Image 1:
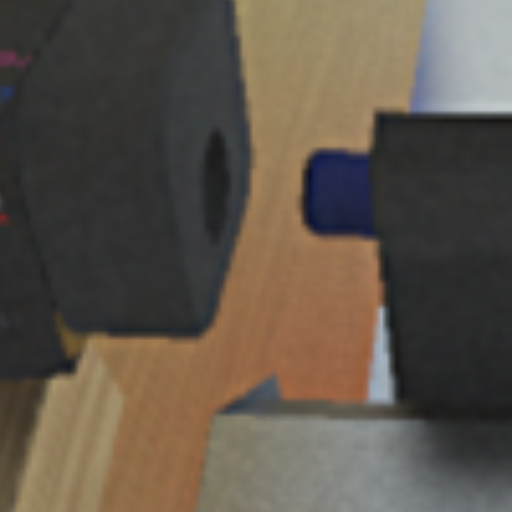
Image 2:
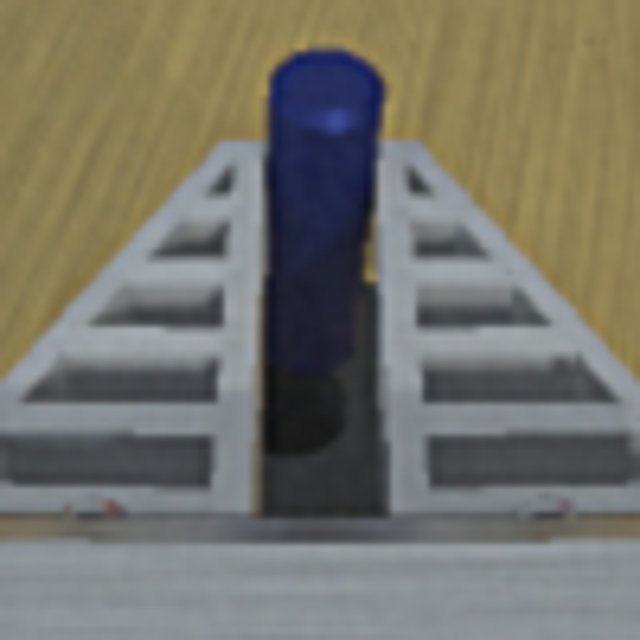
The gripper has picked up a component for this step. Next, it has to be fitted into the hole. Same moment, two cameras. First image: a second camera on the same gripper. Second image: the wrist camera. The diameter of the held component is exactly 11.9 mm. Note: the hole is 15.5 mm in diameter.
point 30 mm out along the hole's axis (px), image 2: [284, 257]
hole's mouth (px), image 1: [216, 187]
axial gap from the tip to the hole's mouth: 11.7 mm
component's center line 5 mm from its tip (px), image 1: [342, 193]
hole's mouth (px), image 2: [289, 406]
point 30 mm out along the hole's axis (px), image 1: [440, 190]
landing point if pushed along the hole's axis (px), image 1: [221, 190]
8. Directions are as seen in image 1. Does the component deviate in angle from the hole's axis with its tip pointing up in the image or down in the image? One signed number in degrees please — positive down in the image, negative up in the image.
-2
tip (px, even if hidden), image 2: [309, 341]
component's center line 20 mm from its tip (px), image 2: [316, 236]
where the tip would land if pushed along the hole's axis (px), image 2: [309, 395]
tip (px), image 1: [305, 191]
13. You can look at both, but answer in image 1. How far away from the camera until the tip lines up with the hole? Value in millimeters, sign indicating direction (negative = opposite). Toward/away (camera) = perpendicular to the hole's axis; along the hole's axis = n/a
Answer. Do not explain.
-3.1
